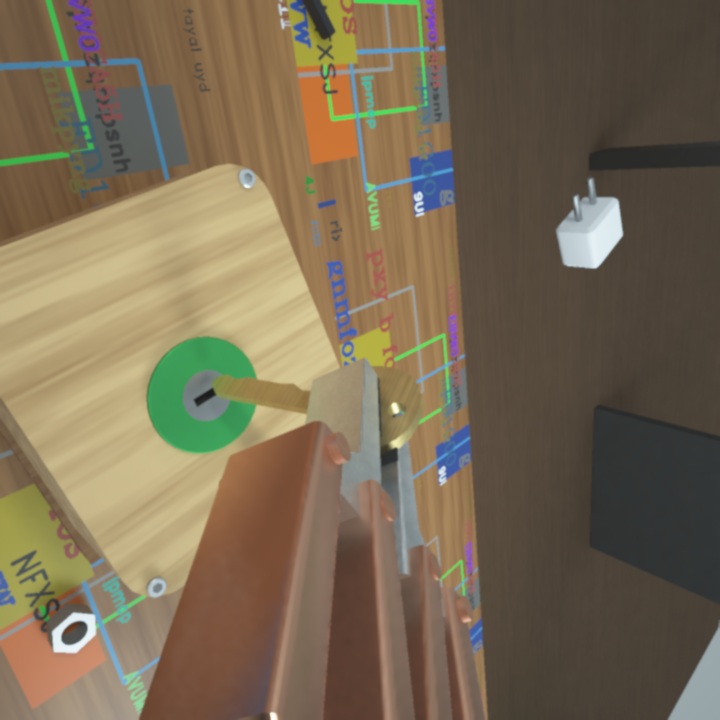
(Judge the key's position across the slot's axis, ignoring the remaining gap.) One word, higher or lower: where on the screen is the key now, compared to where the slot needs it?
higher

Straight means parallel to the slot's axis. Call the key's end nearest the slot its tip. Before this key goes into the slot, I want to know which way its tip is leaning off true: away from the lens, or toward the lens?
Toward the lens

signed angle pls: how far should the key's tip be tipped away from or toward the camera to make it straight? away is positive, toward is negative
+23.1°

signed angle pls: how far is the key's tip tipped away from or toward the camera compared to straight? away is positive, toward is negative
-23.1°

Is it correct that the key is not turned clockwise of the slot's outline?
Yes

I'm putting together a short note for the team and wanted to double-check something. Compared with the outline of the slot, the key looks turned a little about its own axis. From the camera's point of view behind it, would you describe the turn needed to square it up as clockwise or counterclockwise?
Clockwise
